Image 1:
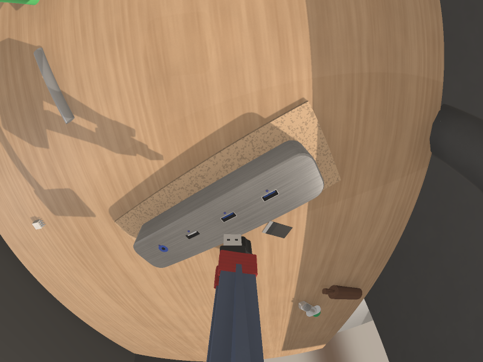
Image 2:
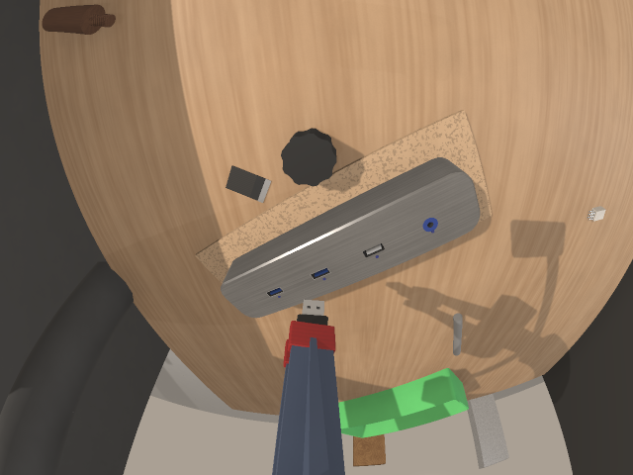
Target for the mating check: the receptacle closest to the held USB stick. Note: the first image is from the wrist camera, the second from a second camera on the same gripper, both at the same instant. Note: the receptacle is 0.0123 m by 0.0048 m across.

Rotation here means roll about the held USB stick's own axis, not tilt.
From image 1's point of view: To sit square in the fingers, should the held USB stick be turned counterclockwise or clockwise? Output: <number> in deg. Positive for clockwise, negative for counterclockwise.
10
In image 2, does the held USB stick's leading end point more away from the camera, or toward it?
Away
